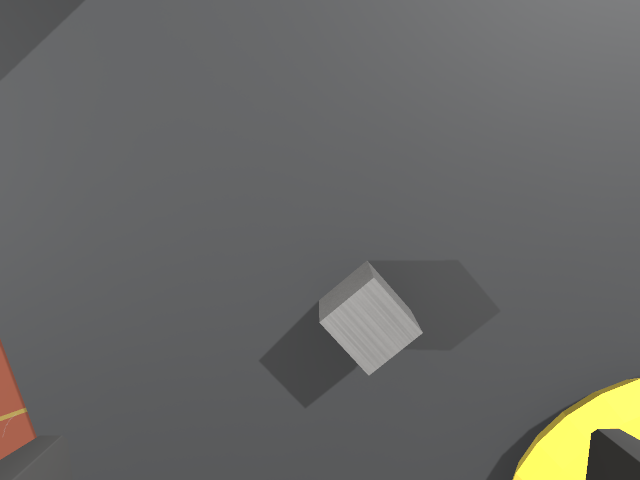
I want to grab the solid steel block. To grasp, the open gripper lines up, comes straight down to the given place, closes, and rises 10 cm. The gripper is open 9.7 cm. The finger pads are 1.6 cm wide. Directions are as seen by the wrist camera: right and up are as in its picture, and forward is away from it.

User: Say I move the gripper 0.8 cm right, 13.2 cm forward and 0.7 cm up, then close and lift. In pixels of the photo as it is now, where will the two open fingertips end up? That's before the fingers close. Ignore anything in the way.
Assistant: [234, 321] and [451, 319]

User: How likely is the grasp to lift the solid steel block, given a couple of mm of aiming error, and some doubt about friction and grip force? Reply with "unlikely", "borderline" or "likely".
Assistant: likely

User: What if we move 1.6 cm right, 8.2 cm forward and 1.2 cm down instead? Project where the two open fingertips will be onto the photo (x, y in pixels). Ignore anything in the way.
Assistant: [233, 397] and [511, 393]

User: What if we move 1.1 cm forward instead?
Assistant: [96, 447] and [560, 441]
